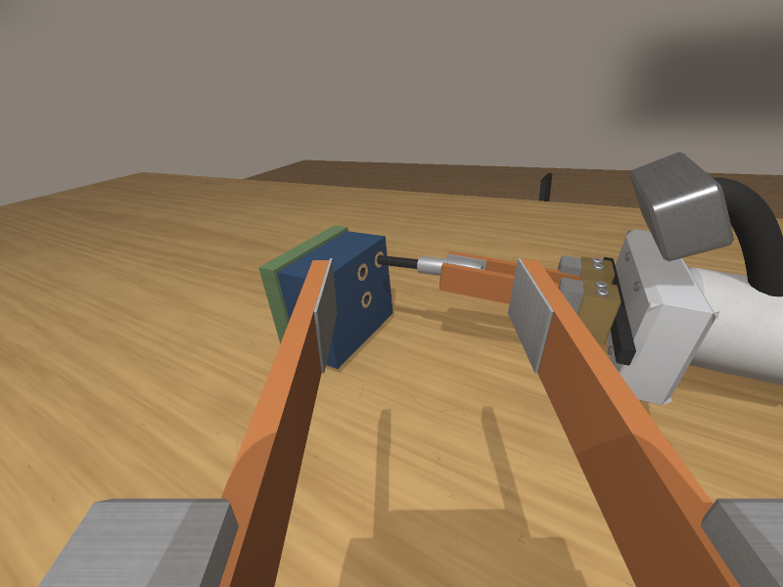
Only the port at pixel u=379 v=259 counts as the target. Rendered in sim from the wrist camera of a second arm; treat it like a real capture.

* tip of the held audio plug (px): [378, 259]
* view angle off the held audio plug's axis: 63.2°
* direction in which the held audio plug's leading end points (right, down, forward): [-0.90, -0.14, 0.41]
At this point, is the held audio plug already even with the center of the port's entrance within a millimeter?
no
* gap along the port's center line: 8.5 mm
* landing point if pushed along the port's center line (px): [368, 258]
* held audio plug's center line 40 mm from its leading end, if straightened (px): [433, 268]
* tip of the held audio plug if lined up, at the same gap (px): [389, 261]
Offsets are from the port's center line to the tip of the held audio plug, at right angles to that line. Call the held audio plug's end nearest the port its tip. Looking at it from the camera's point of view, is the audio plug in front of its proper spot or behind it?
front
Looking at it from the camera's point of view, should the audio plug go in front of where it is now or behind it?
behind
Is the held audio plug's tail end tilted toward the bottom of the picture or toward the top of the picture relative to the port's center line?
up
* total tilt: 4.9°
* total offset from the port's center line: 15.0 mm
